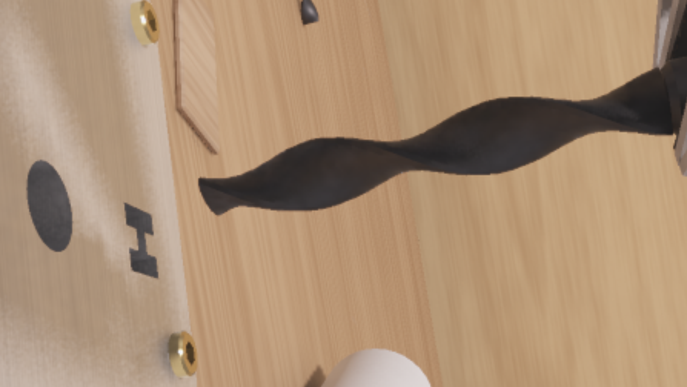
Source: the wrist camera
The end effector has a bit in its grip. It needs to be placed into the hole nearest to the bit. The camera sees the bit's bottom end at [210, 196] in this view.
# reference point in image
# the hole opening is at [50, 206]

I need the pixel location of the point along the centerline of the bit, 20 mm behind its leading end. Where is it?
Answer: [446, 147]

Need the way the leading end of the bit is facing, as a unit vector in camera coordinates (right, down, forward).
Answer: [-0.95, 0.17, 0.27]

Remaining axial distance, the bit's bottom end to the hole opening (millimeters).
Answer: 13.1 mm

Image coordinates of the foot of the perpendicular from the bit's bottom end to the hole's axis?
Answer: [194, 176]

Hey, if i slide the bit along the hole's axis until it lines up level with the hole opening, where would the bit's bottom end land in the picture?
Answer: [70, 224]

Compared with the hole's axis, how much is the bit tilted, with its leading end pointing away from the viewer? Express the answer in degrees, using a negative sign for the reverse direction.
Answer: -1

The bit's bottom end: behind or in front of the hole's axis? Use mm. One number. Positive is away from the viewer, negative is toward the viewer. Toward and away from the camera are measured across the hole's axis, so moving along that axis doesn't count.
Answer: +3.0

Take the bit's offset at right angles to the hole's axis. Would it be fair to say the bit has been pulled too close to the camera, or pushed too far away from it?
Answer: pushed

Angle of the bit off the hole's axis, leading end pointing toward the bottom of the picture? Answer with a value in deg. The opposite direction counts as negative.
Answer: +1
